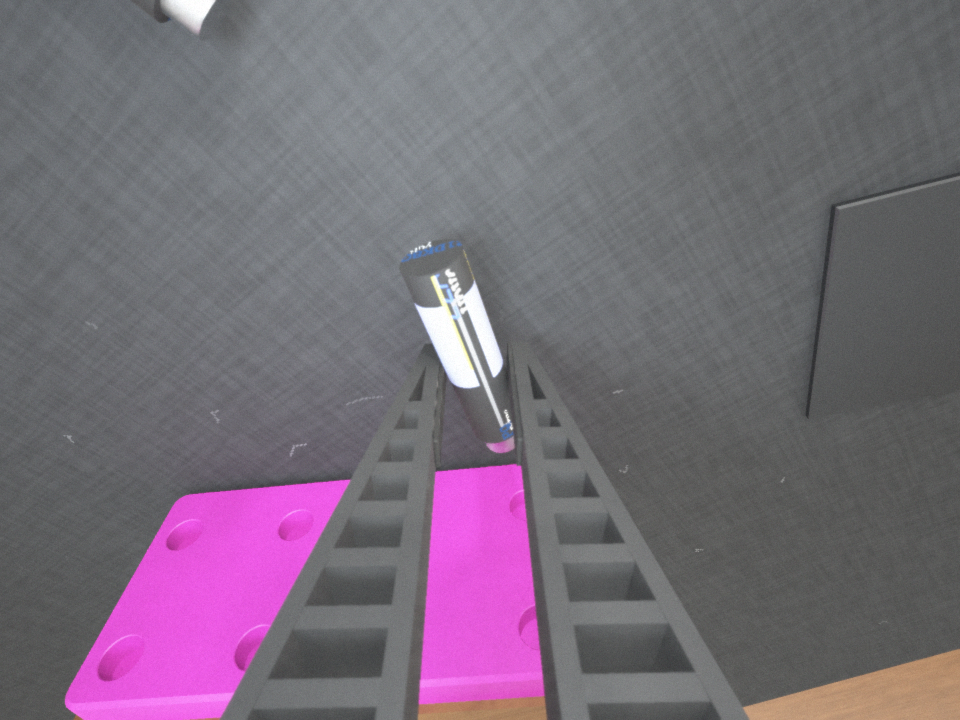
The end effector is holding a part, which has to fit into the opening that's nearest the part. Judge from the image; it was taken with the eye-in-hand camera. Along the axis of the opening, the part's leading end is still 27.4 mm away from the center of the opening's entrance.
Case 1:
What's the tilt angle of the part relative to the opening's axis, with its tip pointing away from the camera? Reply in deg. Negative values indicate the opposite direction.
4

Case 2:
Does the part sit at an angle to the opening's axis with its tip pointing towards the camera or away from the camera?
away

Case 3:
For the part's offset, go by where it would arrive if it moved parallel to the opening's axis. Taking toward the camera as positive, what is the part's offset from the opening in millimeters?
-3.7 mm

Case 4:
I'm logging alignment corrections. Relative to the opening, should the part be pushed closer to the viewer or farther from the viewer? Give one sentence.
It should be pushed closer to the viewer.
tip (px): (504, 438)
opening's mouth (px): (527, 504)
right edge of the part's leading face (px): (521, 434)
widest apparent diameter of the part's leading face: 35 px
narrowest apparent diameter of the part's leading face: 26 px
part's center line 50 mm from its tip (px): (451, 308)
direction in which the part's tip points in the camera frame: [0.29, 0.74, 0.61]
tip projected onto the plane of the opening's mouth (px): (511, 496)
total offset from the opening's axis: 6.1 mm
